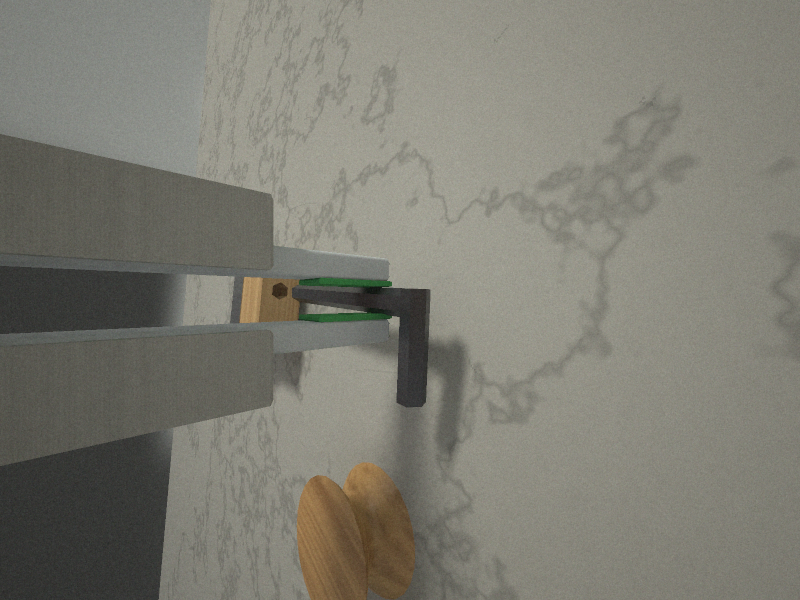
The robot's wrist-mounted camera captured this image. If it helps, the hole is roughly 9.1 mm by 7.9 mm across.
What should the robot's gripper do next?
Swing the held workpiece's back end 2 degrees toward the top of the picture and 2 degrees away from the viewer, pivoting on its tip. Roll it 5 degrees clockwise, as seen from its back end. Shift the held workpiece 1.0 mm toward the top of the picture. Then slide it straight in.
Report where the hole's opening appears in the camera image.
(280, 291)
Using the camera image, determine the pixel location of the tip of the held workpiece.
(299, 292)
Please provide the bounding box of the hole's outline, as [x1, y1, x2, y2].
[272, 282, 287, 299]
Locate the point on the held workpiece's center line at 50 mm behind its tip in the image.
(357, 298)
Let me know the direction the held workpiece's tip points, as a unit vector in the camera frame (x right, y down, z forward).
[-0.64, -0.06, 0.76]
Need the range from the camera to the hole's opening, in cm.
17.9 cm
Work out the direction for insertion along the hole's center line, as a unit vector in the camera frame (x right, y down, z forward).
[-0.67, -0.01, 0.74]
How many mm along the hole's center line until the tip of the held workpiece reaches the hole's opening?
23.0 mm
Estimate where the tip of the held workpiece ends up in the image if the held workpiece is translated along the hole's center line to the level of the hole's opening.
(279, 292)
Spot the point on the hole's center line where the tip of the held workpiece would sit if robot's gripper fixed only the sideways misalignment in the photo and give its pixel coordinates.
(299, 290)
